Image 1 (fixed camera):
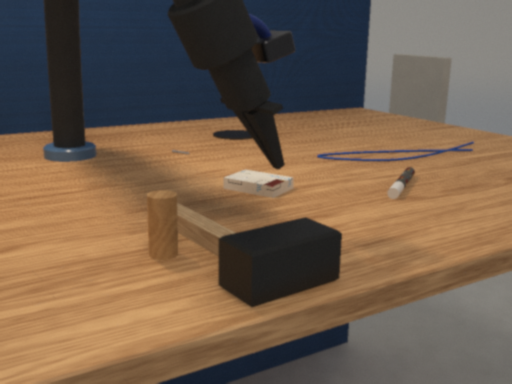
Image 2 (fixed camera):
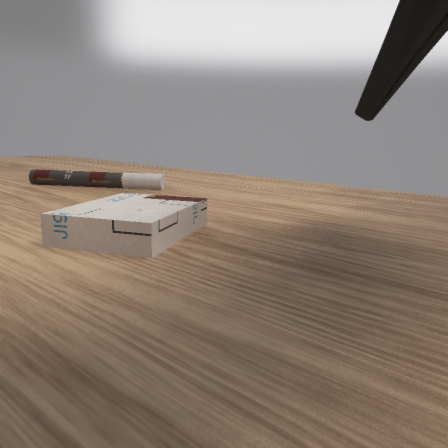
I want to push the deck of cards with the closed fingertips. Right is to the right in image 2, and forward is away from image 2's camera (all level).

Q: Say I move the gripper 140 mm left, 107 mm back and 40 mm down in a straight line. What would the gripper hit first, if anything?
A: Nothing
